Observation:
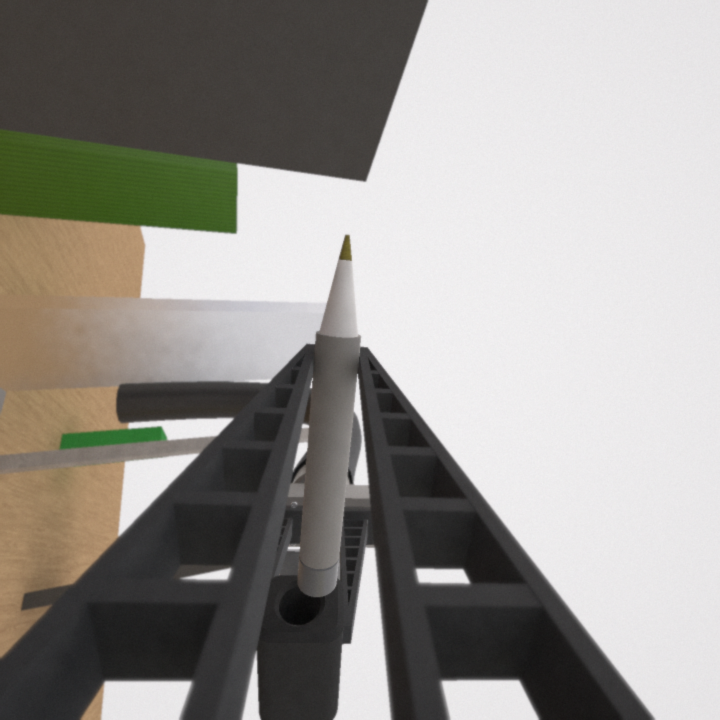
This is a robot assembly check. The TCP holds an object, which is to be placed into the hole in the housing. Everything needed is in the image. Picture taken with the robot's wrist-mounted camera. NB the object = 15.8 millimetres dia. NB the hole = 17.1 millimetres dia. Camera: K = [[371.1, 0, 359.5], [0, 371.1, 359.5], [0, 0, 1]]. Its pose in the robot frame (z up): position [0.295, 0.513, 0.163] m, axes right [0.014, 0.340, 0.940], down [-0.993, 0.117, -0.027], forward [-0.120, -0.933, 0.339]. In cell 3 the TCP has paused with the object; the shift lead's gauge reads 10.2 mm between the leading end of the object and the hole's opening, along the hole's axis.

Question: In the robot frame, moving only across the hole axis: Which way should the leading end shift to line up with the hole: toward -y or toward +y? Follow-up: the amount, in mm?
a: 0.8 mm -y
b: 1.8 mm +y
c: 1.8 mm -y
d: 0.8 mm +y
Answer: c
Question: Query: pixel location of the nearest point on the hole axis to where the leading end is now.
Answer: (300, 582)
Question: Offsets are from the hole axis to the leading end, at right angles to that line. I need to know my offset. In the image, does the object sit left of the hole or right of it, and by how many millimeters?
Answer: Right of it, 6.6 mm
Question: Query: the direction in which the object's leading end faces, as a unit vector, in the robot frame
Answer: [-0.99, -0.11, -0.05]
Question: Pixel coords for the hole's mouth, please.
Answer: (300, 601)
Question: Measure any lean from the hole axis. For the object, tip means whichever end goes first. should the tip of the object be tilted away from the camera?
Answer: yes
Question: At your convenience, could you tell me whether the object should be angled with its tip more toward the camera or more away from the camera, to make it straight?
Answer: Away
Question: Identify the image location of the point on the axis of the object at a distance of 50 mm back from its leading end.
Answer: (326, 469)
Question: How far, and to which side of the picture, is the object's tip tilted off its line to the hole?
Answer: 2.8° to the left
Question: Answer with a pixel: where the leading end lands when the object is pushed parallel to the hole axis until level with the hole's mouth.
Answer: (316, 601)
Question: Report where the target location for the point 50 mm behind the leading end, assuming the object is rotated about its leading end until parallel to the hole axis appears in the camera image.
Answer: (320, 477)
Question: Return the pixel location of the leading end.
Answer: (316, 582)
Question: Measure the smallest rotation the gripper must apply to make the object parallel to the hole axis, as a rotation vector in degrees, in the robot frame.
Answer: [-1, 4, 5]
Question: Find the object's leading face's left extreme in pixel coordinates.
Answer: (299, 582)
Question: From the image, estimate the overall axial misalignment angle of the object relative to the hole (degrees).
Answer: 6.5°
